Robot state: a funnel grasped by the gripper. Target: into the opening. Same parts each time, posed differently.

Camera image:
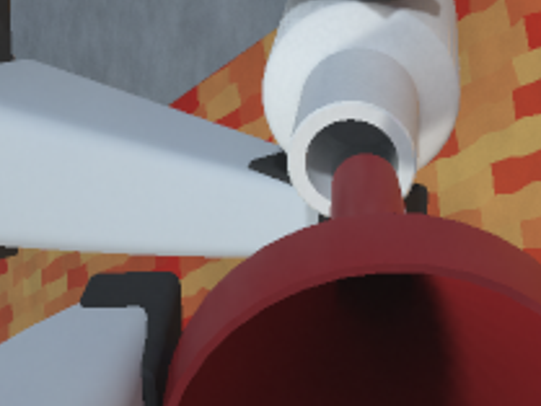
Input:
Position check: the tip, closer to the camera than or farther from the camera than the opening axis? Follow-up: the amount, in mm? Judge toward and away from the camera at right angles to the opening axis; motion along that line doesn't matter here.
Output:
0.9 mm closer
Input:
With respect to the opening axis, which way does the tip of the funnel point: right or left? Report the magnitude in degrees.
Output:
4° left
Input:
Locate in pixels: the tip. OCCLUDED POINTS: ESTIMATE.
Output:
(365, 185)
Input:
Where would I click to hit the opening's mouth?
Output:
(351, 163)

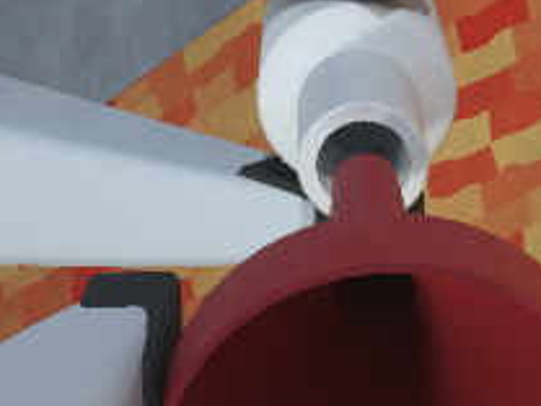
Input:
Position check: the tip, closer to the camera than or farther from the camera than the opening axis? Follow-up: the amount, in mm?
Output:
0.0 mm
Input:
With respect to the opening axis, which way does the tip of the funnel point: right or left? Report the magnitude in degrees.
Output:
0°
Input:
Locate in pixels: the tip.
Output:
(365, 185)
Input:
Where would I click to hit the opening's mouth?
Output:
(363, 165)

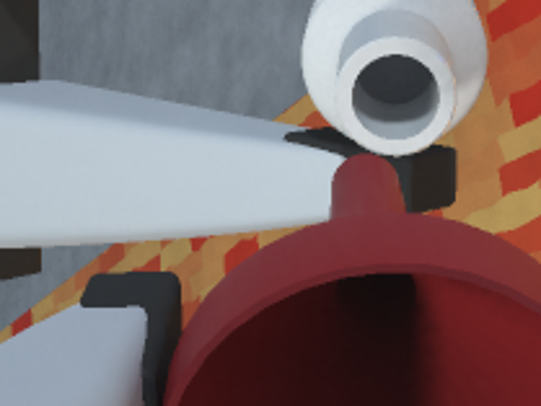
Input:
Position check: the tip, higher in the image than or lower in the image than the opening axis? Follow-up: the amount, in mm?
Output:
5.4 mm lower
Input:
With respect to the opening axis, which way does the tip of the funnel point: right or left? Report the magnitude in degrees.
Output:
3° left
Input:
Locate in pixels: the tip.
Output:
(365, 185)
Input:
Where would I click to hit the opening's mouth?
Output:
(395, 97)

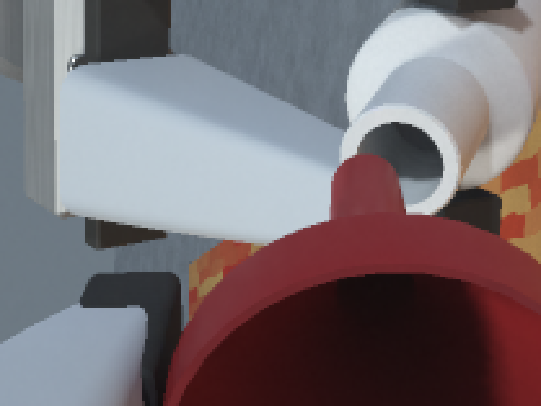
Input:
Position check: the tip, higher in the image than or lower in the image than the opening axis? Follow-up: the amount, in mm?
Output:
4.0 mm higher
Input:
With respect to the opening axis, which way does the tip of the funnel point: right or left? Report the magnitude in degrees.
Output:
16° left
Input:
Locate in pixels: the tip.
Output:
(365, 185)
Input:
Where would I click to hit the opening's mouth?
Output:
(399, 164)

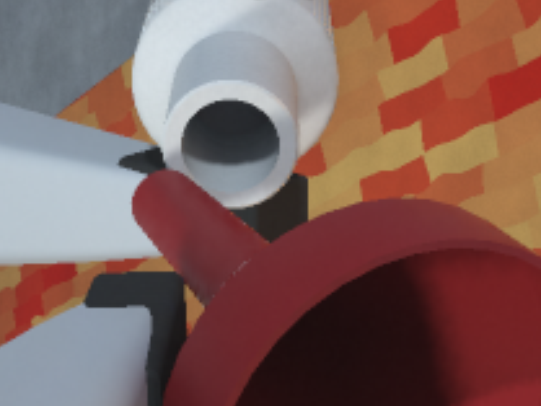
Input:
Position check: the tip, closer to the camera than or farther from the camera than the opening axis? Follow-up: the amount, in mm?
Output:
6.8 mm farther
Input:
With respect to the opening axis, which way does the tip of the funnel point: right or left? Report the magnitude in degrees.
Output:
23° left
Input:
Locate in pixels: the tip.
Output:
(164, 201)
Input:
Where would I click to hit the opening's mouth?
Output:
(230, 146)
